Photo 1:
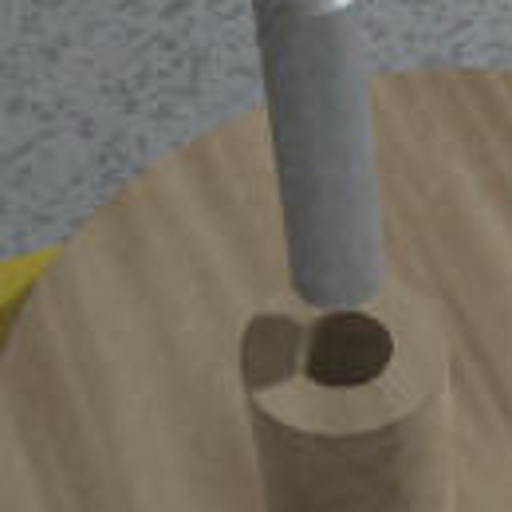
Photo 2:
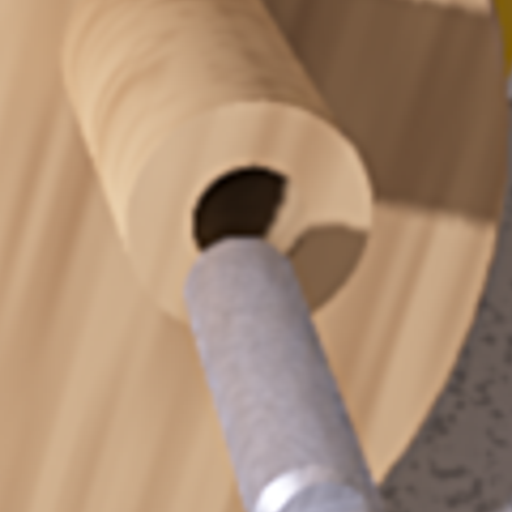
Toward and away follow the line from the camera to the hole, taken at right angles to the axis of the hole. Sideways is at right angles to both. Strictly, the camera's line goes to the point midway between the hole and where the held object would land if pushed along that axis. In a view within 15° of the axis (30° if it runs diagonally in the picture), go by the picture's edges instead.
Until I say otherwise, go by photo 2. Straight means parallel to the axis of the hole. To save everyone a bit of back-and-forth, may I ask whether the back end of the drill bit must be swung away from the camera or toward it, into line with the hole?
Toward
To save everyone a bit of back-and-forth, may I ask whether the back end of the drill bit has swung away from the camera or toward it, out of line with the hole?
Away
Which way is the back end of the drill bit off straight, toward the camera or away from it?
Away from the camera, by 2°.
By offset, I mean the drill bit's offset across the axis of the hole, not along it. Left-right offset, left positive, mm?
3.1 mm
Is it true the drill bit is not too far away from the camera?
No
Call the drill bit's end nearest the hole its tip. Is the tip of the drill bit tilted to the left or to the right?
The tip is tilted to the right.
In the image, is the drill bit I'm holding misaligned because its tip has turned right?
Yes
